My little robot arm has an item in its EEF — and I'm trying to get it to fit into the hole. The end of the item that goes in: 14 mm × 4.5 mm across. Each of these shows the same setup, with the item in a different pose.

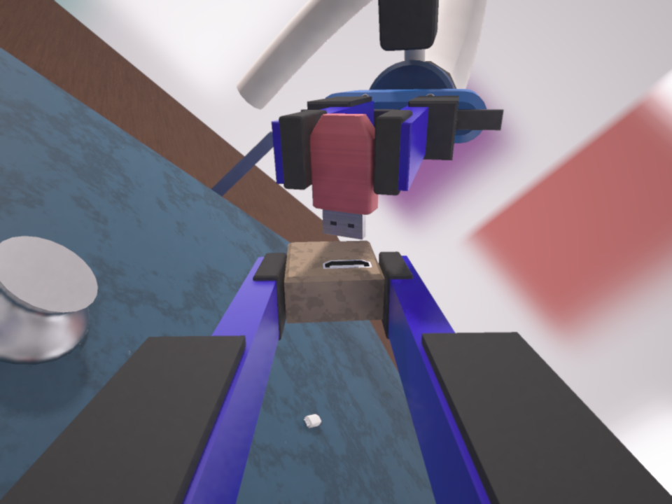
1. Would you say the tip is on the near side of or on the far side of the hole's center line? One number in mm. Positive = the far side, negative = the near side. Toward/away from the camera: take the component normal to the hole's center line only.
3.3
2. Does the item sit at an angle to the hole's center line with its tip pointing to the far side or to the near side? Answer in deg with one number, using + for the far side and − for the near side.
1
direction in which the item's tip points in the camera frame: [0.02, 0.91, 0.41]
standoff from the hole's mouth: 9.0 mm

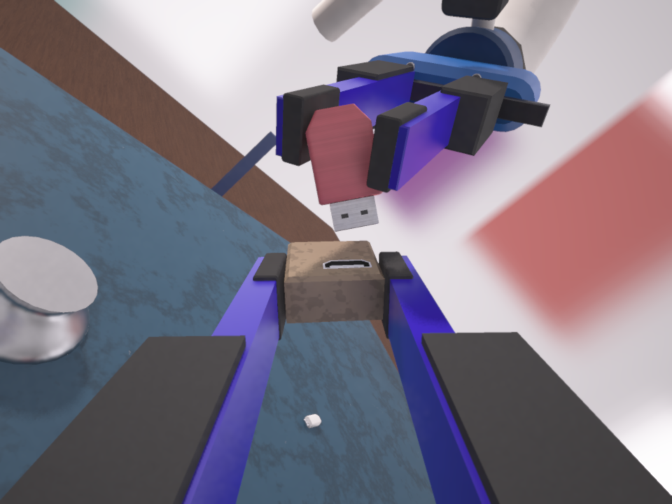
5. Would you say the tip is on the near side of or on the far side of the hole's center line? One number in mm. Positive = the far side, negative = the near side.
0.4
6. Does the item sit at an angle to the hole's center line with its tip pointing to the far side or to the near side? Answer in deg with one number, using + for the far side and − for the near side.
-18
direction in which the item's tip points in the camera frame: [0.19, 0.98, 0.08]
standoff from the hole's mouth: 12.6 mm

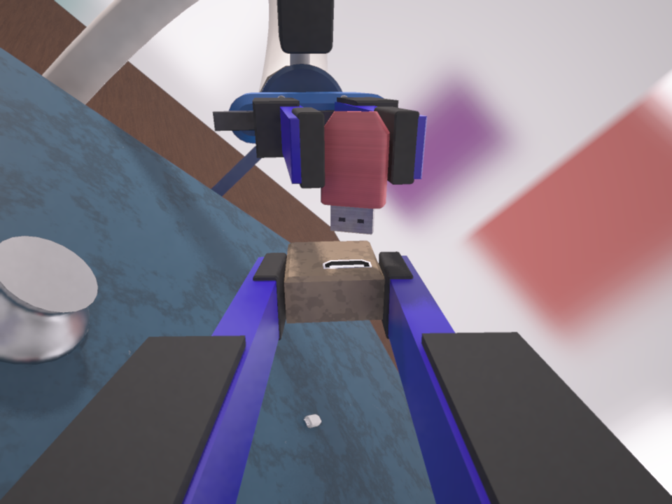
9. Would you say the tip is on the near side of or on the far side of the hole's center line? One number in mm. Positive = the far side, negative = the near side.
5.0
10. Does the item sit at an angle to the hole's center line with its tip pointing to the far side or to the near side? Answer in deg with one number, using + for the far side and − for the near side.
-3
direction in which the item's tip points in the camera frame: [-0.01, 0.94, 0.35]
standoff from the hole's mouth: 9.7 mm

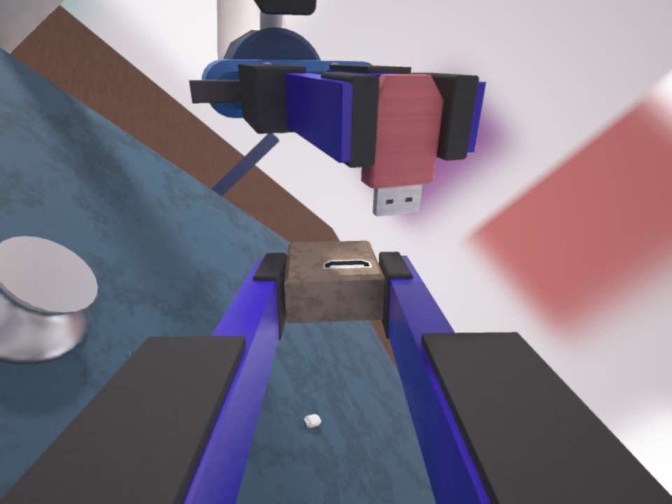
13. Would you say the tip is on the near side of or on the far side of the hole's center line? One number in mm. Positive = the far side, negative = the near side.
-3.5
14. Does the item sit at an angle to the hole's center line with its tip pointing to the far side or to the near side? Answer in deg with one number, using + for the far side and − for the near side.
3
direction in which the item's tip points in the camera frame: [-0.01, 0.89, 0.45]
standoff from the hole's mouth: 19.3 mm

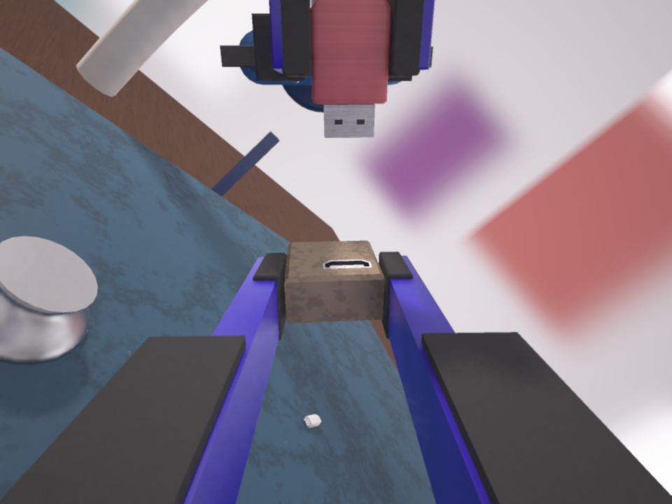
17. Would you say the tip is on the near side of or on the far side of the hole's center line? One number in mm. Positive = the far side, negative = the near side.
0.0
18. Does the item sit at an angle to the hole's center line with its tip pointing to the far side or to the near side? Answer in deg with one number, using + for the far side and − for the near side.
0
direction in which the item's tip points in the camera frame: [0.00, 0.92, 0.40]
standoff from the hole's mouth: 40.3 mm

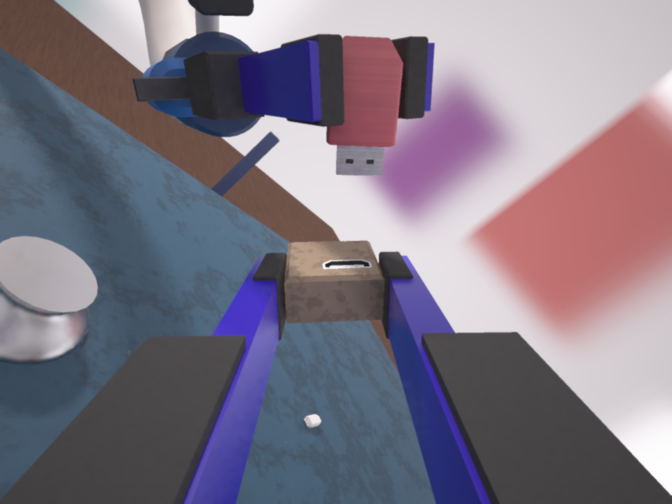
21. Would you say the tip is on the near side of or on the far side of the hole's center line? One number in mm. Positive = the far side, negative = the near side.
4.2
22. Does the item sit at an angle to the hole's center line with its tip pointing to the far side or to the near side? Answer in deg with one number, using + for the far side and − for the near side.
0
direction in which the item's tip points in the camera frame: [-0.04, 0.92, 0.39]
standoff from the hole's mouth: 28.7 mm
